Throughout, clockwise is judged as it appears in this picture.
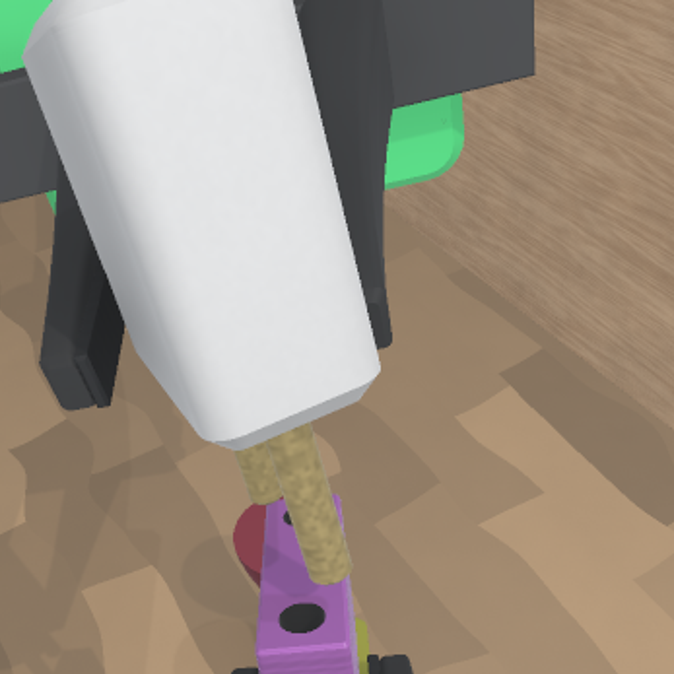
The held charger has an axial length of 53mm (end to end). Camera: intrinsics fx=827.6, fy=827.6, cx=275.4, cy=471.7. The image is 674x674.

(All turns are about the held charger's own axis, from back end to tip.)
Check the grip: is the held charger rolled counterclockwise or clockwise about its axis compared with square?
Counterclockwise
